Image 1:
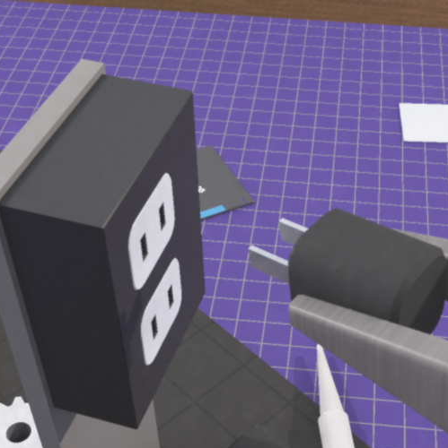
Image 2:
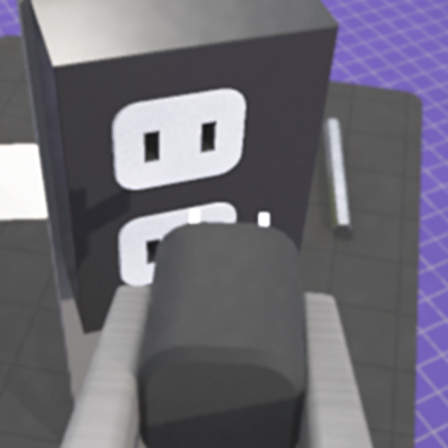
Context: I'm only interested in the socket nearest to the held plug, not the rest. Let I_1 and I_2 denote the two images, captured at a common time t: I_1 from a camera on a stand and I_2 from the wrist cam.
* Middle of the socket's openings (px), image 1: (153, 231)
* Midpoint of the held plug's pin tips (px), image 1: (265, 241)
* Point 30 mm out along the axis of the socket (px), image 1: (259, 255)
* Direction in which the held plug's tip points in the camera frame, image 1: [-0.79, -0.35, 0.50]
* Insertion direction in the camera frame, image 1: [-0.96, -0.22, 0.19]
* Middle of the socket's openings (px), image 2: (180, 142)
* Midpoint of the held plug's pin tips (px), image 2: (229, 224)
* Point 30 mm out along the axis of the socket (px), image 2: (224, 238)
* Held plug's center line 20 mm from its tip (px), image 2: (225, 296)
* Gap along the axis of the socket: 31.7 mm
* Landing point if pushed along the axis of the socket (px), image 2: (180, 122)
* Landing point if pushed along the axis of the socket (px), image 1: (151, 216)

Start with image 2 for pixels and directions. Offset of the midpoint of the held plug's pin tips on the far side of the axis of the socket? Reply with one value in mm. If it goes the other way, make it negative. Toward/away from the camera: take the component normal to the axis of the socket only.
-4.9

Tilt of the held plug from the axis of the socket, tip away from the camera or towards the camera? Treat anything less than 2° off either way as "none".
Away

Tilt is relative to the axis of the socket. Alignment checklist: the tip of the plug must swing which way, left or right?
left

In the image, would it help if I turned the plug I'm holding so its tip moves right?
No

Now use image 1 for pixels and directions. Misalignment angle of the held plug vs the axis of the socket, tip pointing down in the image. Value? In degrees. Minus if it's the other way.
-9.5

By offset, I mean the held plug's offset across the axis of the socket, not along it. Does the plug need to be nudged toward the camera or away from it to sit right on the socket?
Away from it

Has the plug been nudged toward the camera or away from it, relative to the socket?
Toward it
